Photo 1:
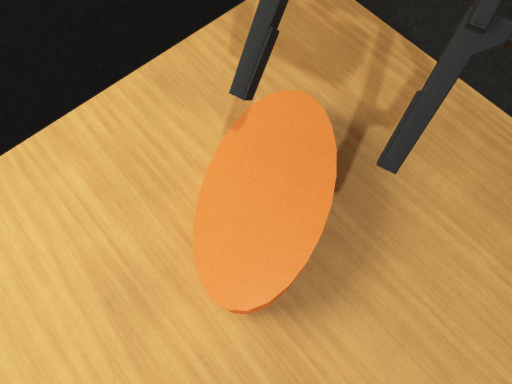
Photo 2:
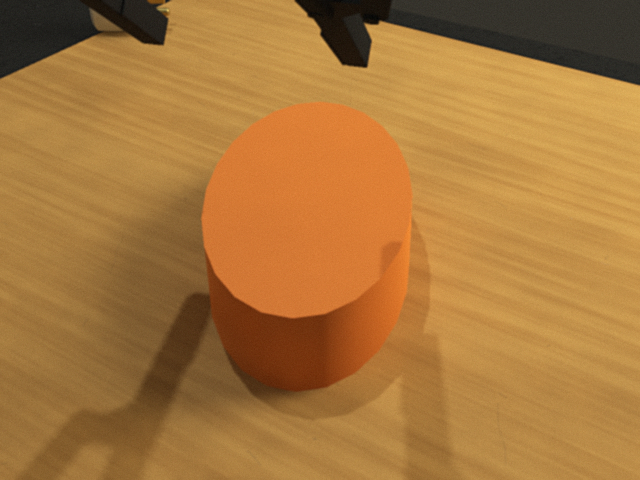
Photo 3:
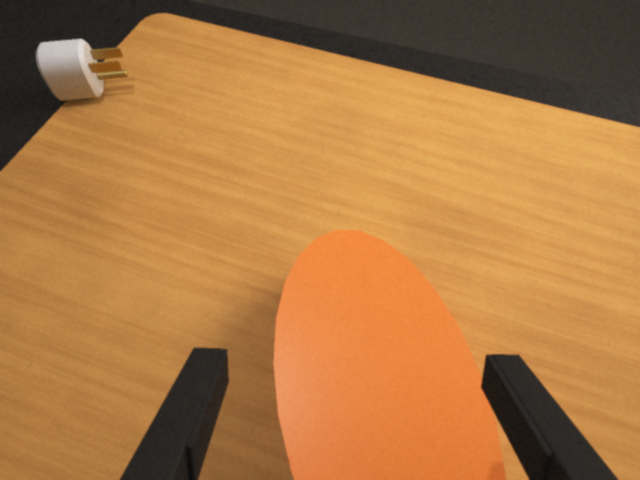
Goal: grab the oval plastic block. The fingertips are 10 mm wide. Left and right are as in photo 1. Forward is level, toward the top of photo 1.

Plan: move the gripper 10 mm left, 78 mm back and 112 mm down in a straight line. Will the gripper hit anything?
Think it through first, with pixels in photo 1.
Path of the gripper's tip: (309, 130) to (279, 325)
Height above the table: 96 mm to -16 mm
After 75 mm, a finger hits the oval plastic block at (242, 222).
Answer: Yes.
